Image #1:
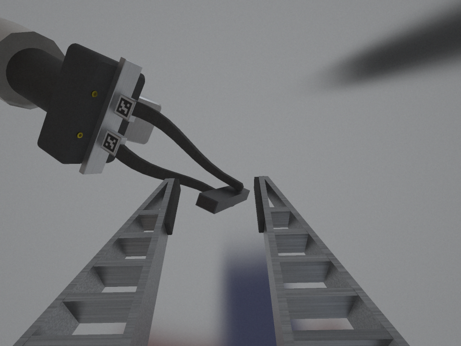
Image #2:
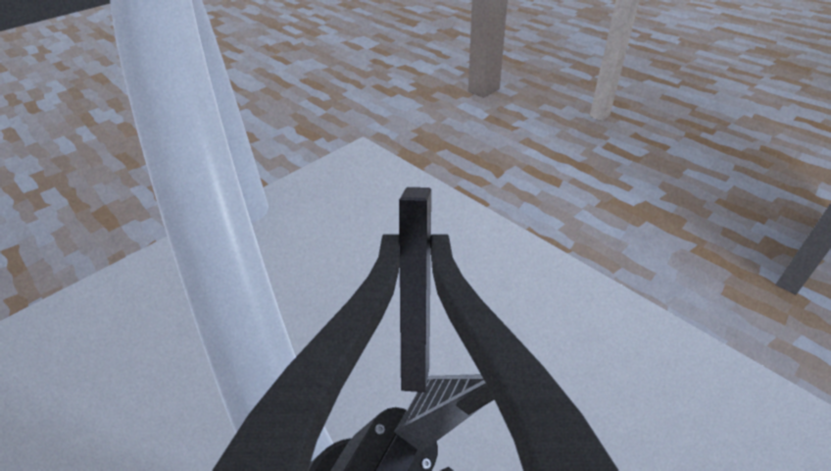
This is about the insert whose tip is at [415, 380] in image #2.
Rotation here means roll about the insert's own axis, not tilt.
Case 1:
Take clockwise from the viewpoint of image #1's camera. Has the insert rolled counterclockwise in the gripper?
yes

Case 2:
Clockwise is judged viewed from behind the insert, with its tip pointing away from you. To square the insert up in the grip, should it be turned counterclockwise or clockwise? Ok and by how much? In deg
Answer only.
7° counterclockwise

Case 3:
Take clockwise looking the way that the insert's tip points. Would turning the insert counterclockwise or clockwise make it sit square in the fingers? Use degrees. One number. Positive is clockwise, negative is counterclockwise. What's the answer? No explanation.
-7
